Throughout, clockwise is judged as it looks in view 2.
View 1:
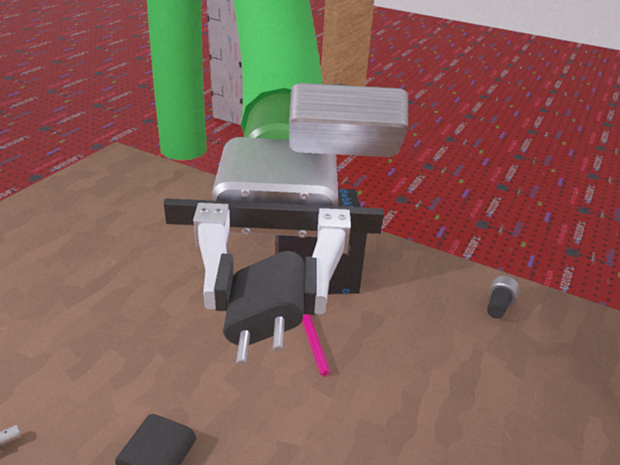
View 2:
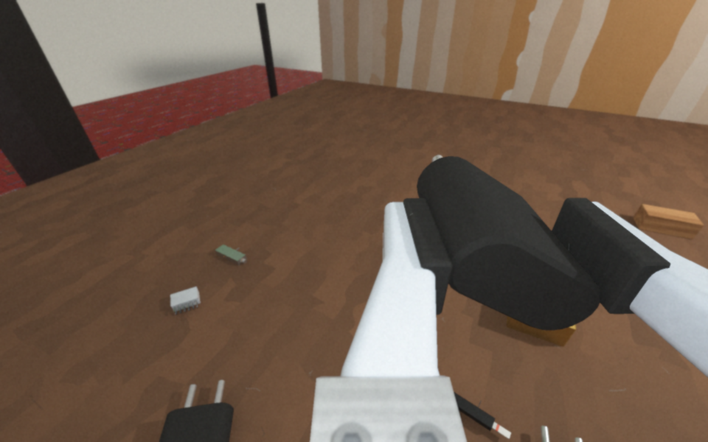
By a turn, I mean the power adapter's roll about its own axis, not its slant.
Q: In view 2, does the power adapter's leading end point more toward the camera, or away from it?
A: away

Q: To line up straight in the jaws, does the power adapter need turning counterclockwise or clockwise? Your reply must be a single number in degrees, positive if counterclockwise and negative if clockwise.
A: 31.5
